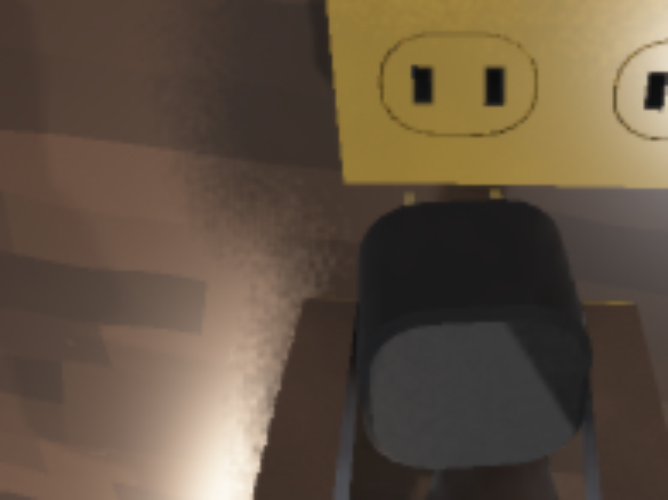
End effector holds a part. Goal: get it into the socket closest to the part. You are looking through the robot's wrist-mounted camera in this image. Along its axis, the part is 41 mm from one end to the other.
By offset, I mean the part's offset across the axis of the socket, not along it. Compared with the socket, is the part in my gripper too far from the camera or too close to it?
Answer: It's too close to the camera.

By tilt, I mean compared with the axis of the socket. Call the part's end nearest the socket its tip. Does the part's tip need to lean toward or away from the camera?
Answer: It needs to lean toward the camera.

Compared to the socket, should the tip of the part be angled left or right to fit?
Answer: Right.
